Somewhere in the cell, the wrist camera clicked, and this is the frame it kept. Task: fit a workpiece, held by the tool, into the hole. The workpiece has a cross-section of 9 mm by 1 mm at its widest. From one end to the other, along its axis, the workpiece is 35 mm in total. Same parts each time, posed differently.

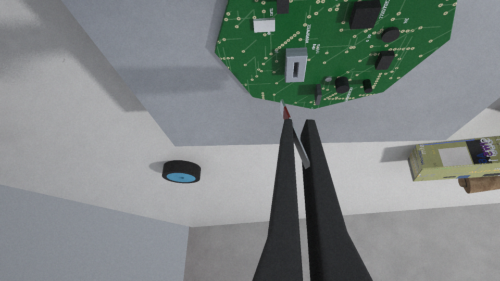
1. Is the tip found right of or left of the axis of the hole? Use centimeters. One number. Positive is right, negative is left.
-0.72
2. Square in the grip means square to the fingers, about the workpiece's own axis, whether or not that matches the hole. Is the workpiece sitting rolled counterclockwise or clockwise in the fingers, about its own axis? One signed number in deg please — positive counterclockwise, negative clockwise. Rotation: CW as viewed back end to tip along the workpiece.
4
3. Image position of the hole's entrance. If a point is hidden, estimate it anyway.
[295, 70]
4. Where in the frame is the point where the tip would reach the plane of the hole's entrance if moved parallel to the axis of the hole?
[280, 85]
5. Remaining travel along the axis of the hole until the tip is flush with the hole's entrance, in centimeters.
1.13 cm

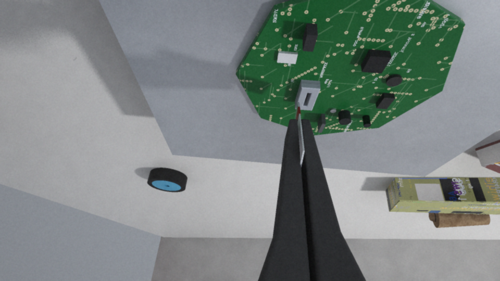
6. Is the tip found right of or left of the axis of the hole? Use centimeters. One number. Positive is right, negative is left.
-0.48
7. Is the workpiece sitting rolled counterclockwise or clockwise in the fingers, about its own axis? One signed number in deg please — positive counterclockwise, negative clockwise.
-2
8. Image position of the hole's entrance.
[306, 100]
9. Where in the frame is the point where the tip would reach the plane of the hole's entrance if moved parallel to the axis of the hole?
[296, 99]
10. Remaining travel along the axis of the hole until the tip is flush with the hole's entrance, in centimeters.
0.65 cm

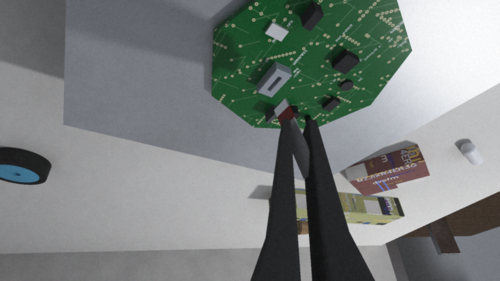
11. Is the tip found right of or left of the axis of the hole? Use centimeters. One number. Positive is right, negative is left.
0.15
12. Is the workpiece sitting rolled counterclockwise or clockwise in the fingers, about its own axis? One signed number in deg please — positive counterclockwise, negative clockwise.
-30
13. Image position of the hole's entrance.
[274, 84]
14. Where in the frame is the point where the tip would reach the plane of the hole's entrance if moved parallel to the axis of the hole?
[277, 85]
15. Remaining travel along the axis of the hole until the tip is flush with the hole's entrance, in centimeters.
1.17 cm

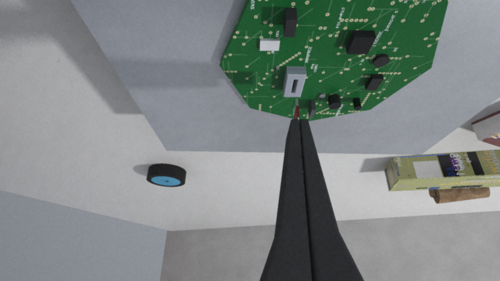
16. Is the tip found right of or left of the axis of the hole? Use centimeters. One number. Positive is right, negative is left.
0.00
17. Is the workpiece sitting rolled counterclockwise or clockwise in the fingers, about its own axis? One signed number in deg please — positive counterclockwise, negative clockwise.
0
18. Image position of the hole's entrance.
[294, 86]
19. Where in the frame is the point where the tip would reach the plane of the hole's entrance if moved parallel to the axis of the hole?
[294, 86]
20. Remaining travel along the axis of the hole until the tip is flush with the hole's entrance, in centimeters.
0.99 cm

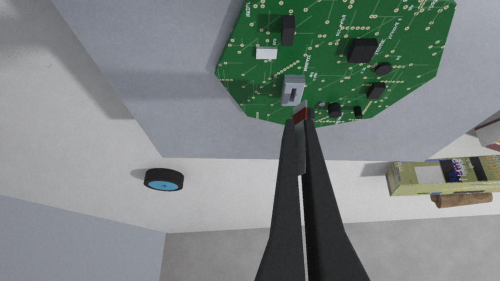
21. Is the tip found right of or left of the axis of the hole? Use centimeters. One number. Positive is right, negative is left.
0.30
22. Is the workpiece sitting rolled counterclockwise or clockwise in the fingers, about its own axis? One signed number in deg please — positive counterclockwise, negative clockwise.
-30
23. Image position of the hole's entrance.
[292, 95]
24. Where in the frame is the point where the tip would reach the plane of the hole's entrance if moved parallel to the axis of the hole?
[299, 99]
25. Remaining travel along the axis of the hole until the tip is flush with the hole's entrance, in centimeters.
0.29 cm

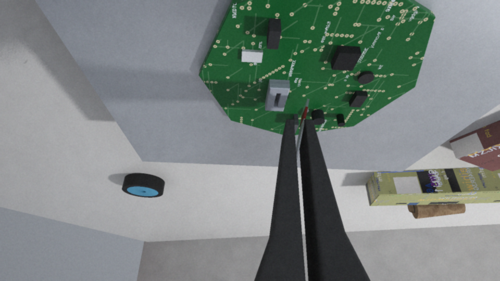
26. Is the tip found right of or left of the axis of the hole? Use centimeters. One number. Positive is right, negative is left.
1.30
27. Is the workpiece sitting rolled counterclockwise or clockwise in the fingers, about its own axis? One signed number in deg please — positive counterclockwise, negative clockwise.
-1
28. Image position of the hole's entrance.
[276, 100]
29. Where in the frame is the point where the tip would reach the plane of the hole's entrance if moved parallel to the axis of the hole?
[306, 101]
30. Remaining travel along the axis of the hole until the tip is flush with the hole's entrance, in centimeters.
0.12 cm

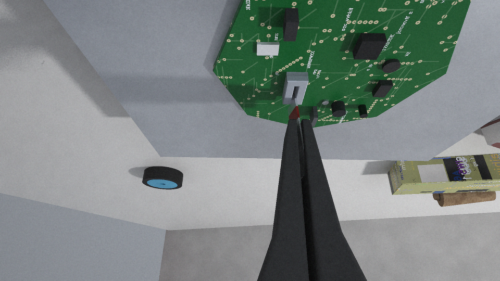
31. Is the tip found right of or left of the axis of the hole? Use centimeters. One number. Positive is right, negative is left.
-0.15
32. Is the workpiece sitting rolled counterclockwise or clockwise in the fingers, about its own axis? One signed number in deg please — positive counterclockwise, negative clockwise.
-13
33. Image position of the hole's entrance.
[294, 94]
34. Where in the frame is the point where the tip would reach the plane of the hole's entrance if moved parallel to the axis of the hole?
[292, 103]
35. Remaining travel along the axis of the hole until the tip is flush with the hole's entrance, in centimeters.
0.02 cm

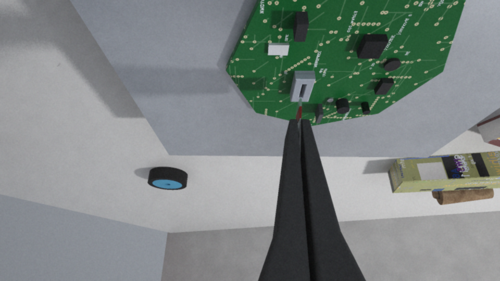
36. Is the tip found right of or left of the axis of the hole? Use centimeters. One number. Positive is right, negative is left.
-0.20
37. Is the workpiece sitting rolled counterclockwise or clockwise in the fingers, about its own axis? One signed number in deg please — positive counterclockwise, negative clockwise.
-1
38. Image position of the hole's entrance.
[302, 91]
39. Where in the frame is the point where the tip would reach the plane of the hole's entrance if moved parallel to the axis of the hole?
[297, 92]
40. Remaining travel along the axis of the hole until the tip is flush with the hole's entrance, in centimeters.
0.63 cm
